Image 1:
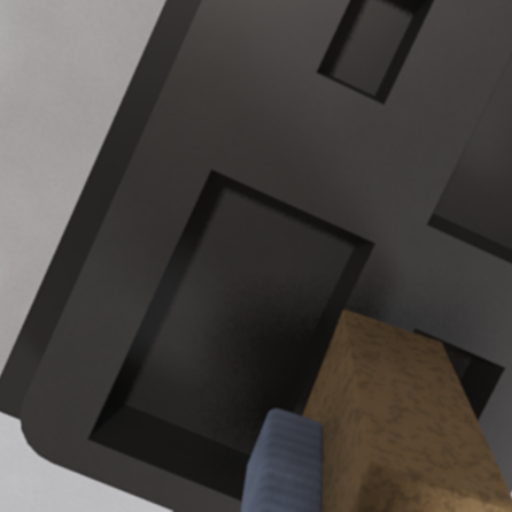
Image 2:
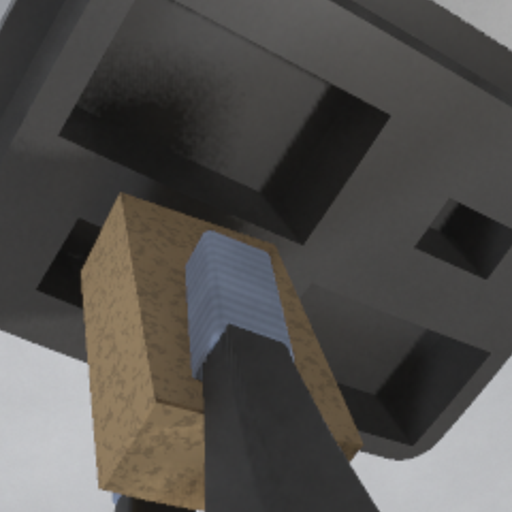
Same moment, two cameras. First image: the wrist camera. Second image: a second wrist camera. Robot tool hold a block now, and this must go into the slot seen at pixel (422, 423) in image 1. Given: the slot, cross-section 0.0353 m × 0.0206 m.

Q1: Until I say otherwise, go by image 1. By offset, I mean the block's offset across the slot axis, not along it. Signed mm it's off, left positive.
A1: 11 mm
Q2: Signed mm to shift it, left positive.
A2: -11 mm
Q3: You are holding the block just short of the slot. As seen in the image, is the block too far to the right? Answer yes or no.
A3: No
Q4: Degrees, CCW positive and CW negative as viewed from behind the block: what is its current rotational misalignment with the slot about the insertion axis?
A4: 4.9°
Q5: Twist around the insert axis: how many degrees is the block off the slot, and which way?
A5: 4.9°, counterclockwise
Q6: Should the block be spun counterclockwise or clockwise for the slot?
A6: Clockwise
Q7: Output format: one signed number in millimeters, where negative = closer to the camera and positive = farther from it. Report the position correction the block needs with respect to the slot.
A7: 11
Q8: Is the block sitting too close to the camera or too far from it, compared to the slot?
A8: Too close
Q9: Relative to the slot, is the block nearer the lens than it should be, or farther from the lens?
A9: Nearer
